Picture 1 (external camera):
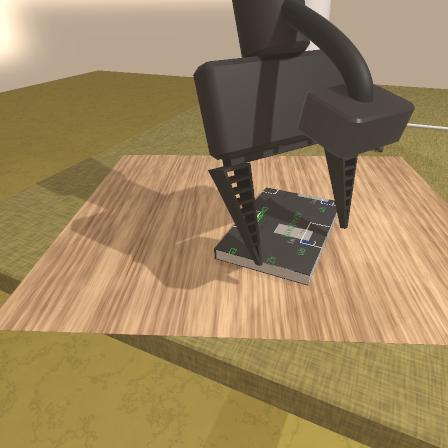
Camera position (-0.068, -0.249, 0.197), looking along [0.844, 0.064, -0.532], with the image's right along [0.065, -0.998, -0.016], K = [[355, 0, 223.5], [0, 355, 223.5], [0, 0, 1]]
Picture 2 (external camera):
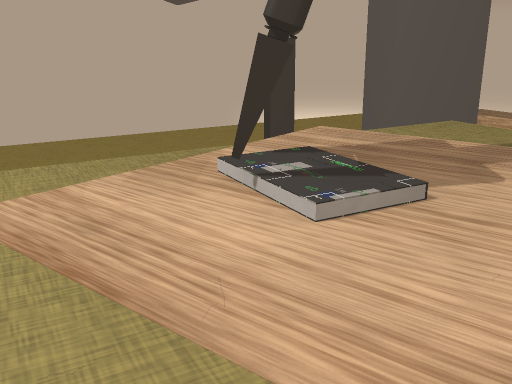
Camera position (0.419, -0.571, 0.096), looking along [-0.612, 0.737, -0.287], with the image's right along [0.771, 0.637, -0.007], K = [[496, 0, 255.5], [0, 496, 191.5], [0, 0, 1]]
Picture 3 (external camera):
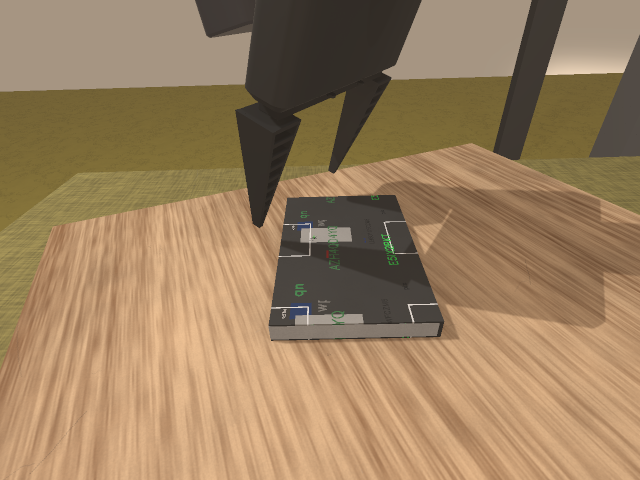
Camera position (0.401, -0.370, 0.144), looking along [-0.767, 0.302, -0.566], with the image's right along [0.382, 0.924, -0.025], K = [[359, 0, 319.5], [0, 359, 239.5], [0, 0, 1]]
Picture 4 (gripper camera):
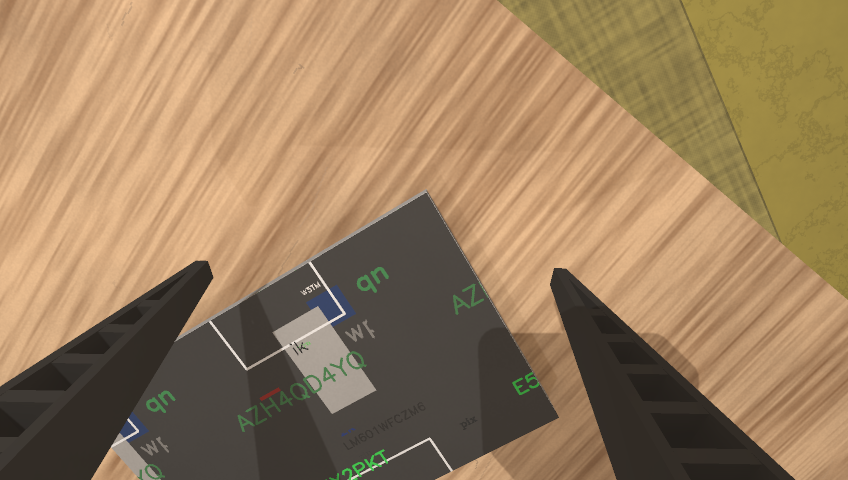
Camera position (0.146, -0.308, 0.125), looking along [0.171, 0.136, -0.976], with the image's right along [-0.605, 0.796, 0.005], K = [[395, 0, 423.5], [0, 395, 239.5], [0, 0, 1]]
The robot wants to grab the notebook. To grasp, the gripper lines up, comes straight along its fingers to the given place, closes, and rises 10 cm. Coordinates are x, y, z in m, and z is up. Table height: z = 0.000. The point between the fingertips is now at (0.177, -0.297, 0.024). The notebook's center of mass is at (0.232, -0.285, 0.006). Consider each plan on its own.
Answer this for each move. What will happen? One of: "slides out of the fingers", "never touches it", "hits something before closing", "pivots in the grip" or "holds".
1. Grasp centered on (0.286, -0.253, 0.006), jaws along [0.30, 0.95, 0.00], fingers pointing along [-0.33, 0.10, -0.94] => hits something before closing
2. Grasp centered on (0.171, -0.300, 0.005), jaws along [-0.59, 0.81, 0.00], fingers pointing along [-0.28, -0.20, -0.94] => slides out of the fingers
